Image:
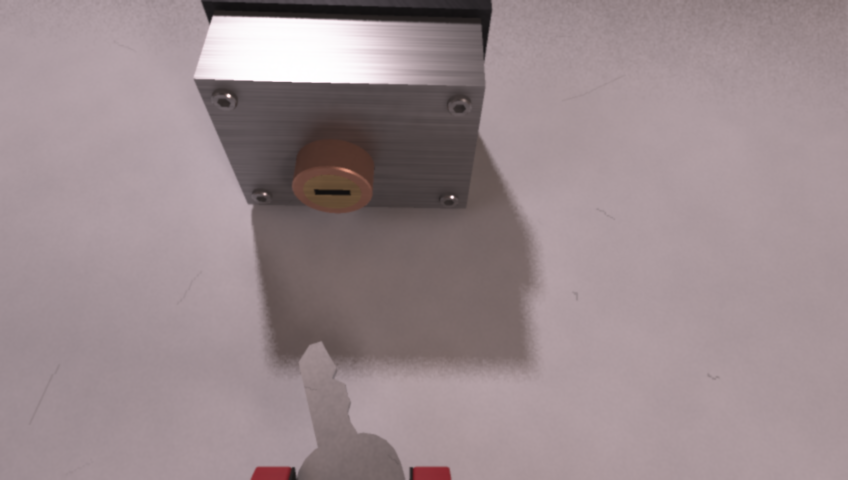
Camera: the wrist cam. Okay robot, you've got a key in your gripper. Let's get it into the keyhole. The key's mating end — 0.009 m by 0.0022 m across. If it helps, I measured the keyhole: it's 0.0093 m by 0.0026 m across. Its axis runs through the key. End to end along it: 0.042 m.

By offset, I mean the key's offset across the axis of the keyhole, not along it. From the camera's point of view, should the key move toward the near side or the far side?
Toward the near side.
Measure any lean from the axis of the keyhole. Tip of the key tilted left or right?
Left
